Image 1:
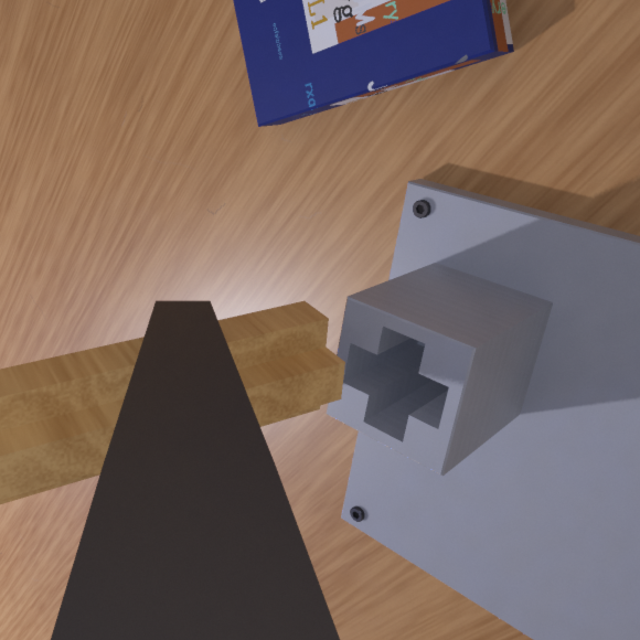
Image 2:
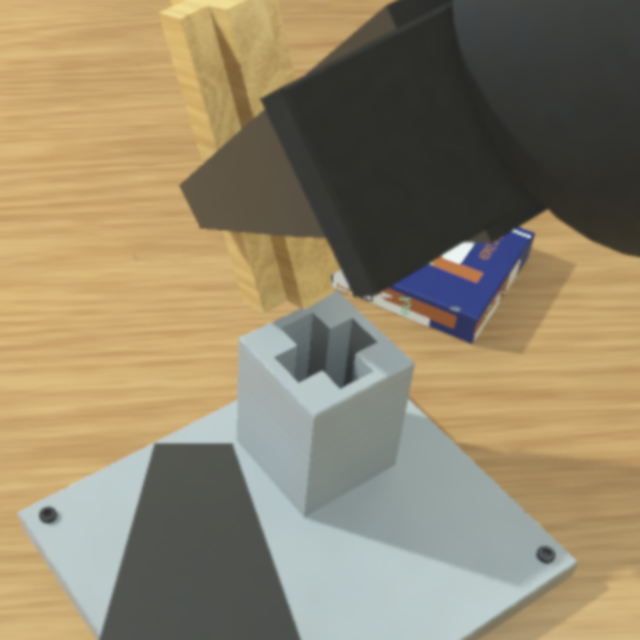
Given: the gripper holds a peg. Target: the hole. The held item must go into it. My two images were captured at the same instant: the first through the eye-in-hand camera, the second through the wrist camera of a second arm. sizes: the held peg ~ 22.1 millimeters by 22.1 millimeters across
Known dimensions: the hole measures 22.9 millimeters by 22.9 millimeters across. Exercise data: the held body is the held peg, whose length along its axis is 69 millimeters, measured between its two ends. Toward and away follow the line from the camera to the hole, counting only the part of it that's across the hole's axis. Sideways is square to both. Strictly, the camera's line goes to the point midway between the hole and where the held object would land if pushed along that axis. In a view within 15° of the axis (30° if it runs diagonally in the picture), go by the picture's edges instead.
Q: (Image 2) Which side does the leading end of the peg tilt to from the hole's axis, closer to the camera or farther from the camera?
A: closer
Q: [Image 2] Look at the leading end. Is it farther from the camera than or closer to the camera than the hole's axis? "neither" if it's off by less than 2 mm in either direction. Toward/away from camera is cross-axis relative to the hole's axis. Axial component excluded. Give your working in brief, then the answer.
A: Image 2: leading end at (291, 285), hole at (326, 349)
Image 1: leading end at (312, 355), hole at (392, 384)
Let g be the gap along the axis, d the offset away from image 2's camera, and s the offset to the right in image 2
s ≈ -9.2 mm
In image 2 it looks 14.0 mm out along the axis: 0.69 g + 0.72 d + 0.02 s = 14.0
In image 1 it looks -13.5 mm across the axis (down is positive): -1.0 d = -13.5
Solving: g = 6.5 mm, d = 13.5 mm
So: farther
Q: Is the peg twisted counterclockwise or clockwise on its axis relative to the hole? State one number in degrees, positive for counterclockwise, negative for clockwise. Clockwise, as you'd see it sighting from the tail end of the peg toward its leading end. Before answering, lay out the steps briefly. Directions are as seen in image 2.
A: Across its leading end, its midline runs from (253, 307) to (328, 264)
Matched to the hole, that would run from (253, 307) to (328, 264)
So it's rolled about 0°
So: 0
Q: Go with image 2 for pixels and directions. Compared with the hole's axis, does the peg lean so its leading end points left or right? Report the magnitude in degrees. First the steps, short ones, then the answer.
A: Leading end at (291, 285)
50 mm back along its center line: (239, 85)
If it were straight, that would be at (304, 103)
The difference has a component of 68.4 px left
At about 4.88 px/mm, that's 68.4 / 4.88 = 14.0 mm
Its tail end leans asin(14.0 / 50) = 16° that way, so its leading end points right
So: right, 16°
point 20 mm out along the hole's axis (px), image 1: (336, 416)
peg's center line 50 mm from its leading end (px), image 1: (86, 414)
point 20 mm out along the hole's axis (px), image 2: (332, 285)
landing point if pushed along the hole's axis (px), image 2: (290, 305)
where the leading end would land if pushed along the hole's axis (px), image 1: (329, 347)
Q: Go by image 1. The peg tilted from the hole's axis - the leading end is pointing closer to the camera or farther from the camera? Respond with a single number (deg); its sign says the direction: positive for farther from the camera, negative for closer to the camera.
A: -17
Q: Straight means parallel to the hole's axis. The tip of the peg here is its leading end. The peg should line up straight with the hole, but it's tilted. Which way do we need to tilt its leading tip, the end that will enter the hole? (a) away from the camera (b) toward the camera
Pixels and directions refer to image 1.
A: a
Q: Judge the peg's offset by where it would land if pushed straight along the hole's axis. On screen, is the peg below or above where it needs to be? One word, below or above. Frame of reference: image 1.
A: above
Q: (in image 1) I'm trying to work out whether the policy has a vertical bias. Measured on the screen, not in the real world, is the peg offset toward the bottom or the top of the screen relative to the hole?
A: Top
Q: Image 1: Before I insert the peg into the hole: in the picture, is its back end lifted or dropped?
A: Lifted
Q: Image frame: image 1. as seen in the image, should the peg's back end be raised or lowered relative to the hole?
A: it should be lowered.
